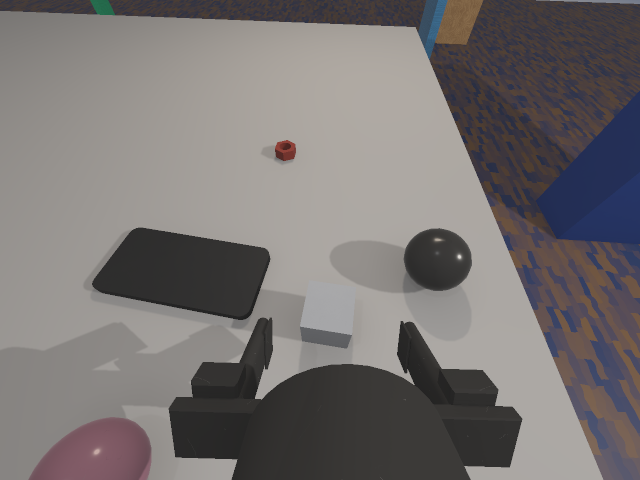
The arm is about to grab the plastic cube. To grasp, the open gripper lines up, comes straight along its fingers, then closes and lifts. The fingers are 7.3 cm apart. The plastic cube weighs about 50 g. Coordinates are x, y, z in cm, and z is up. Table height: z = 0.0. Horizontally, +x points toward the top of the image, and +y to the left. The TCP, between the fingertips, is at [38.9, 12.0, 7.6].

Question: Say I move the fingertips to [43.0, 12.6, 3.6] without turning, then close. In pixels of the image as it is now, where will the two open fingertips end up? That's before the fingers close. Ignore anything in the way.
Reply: [277, 296] and [370, 299]

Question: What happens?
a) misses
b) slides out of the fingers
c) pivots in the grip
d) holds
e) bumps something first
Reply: d

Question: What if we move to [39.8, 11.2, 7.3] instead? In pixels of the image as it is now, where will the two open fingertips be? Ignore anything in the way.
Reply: [288, 320] and [408, 324]

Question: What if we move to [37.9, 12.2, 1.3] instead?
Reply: [280, 373] and [377, 376]

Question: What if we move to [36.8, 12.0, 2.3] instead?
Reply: [279, 387] and [384, 390]

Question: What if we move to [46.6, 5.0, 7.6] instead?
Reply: [377, 230] and [474, 233]

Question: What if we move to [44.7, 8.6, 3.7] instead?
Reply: [327, 278] and [415, 280]

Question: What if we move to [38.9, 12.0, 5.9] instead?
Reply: [276, 342] and [391, 345]

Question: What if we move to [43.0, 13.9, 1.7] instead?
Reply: [264, 305] and [351, 307]
